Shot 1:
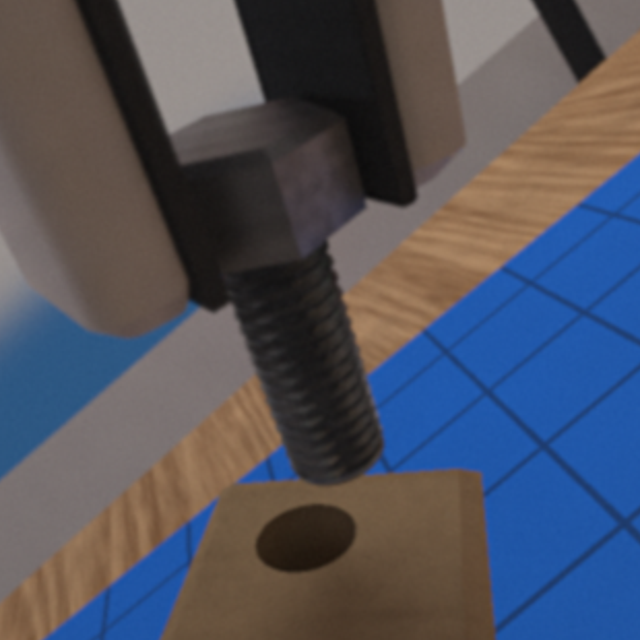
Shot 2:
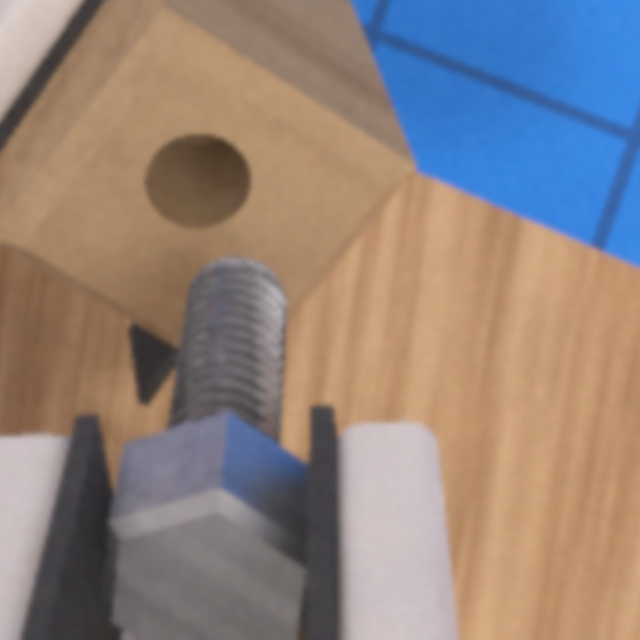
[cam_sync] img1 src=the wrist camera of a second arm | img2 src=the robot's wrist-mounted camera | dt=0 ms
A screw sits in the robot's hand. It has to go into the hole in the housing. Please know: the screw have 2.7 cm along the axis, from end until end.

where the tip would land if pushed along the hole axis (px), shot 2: [229, 226]
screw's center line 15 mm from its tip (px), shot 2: [223, 440]
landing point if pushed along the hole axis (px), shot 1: [356, 548]
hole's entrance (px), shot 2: [198, 181]
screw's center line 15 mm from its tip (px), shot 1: [286, 294]
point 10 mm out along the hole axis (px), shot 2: [203, 250]
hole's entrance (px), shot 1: [306, 536]
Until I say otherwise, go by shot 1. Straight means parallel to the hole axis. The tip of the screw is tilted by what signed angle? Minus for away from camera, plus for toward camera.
-5°
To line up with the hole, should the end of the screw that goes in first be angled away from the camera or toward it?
toward
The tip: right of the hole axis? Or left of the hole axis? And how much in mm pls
4 mm right
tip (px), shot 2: [237, 296]
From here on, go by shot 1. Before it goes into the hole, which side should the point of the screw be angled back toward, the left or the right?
It should be angled back toward the left.
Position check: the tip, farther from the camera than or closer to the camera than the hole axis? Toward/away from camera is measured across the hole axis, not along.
closer
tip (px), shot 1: [339, 454]
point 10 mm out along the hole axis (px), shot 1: [286, 442]
